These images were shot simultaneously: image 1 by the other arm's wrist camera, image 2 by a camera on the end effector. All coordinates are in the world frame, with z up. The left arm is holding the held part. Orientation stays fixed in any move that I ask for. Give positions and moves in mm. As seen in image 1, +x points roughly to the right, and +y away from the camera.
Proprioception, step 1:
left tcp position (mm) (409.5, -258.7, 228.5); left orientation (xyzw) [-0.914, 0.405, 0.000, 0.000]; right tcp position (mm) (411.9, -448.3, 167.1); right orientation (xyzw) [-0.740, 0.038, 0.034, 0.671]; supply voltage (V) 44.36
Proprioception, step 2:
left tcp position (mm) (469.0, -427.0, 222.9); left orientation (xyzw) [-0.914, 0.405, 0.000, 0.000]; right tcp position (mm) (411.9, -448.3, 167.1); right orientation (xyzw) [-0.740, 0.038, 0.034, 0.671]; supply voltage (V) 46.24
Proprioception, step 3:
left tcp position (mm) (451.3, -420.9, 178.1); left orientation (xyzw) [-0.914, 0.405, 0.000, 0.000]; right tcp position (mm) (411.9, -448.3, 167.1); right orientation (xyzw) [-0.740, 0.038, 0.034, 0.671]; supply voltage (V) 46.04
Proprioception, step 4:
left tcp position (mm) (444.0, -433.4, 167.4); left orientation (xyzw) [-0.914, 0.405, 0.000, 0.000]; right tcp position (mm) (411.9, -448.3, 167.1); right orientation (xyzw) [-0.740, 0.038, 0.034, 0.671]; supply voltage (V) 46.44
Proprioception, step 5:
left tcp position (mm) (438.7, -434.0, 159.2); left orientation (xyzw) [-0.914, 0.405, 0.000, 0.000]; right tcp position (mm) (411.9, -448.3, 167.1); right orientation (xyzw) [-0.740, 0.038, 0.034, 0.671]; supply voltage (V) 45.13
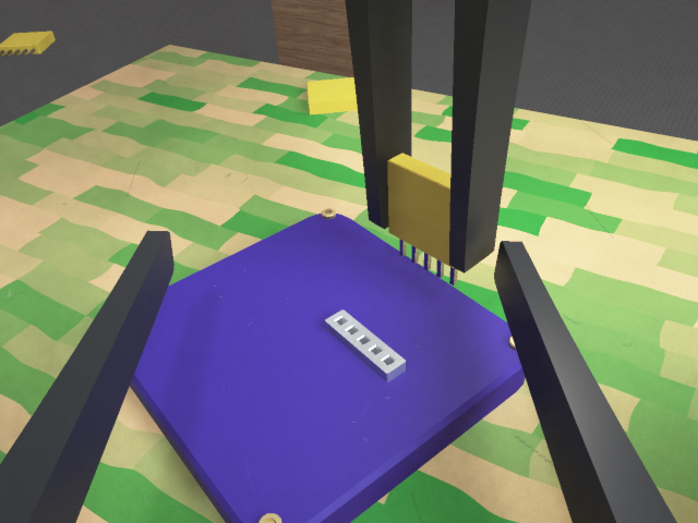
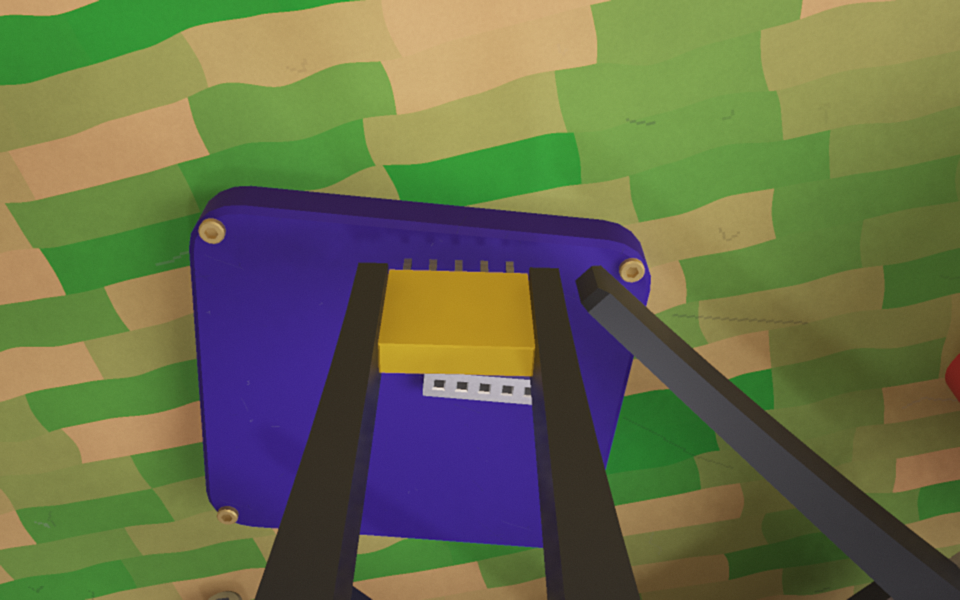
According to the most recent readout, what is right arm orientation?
[-0.740, 0.038, 0.034, 0.671]
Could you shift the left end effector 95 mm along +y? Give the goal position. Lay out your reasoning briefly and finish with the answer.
Now at (438.7, -434.0, 159.2)
Move by (0.0, 95.0, 0.0)
x: 438.7 + 0.0 = 438.7
y: -434.0 + 95.0 = -339.0
z: 159.2 + 0.0 = 159.2
So: (438.7, -339.0, 159.2)
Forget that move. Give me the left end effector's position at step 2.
(469.0, -427.0, 222.9)
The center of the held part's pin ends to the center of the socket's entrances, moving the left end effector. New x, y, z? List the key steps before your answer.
Now at (438.7, -434.0, 159.2)
Move by (-20.2, -27.0, -1.7)
x: 438.7 - 20.2 = 418.5
y: -434.0 - 27.0 = -461.0
z: 159.2 - 1.7 = 157.5
So: (418.5, -461.0, 157.5)
